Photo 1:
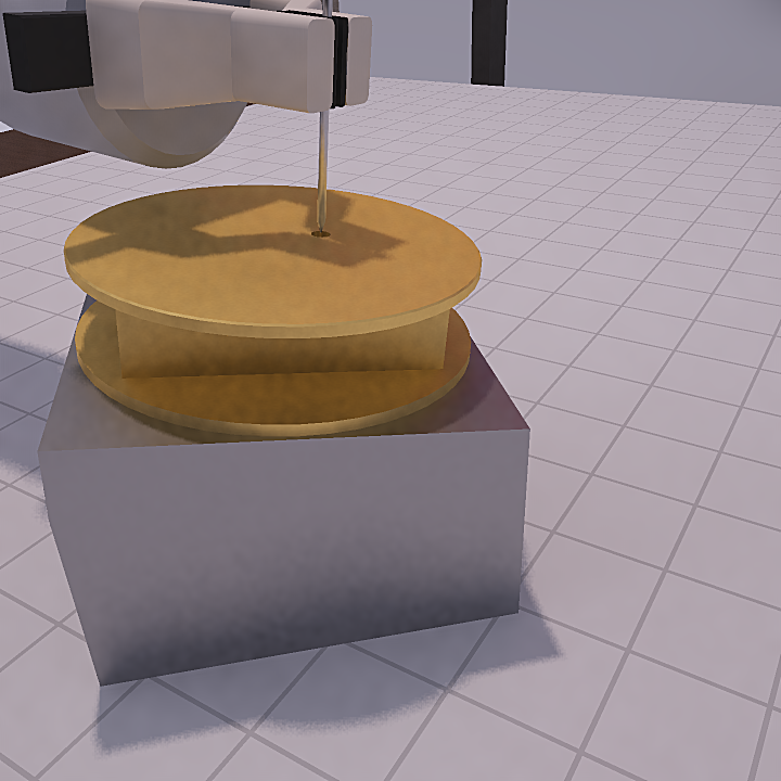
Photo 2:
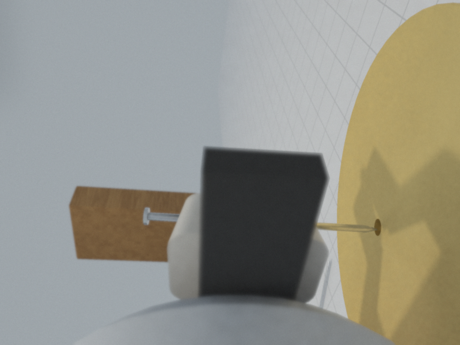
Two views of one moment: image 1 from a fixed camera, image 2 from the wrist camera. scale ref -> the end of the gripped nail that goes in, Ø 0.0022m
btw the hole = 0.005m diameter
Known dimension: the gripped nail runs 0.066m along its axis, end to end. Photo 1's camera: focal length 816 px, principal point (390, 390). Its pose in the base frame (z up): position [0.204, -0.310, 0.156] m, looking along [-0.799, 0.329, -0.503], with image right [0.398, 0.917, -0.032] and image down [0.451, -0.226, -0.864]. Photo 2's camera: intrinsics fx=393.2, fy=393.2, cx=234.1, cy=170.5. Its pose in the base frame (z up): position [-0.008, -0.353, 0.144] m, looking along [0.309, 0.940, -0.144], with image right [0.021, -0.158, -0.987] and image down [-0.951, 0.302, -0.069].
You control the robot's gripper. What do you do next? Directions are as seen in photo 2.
It's lined up and straight, so push it straight in.
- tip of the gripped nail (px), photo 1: (320, 232)
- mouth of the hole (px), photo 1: (320, 234)
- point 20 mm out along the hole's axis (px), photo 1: (323, 154)
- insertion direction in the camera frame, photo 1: [-0.07, 0.87, 0.48]
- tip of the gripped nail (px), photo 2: (376, 229)
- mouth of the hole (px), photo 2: (377, 227)
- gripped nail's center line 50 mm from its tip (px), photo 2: (202, 219)
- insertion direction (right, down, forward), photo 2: [1.00, 0.06, 0.04]
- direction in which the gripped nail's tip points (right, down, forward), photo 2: [1.00, 0.06, 0.04]
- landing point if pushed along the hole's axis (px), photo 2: (377, 229)
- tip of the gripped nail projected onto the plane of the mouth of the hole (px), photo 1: (320, 233)
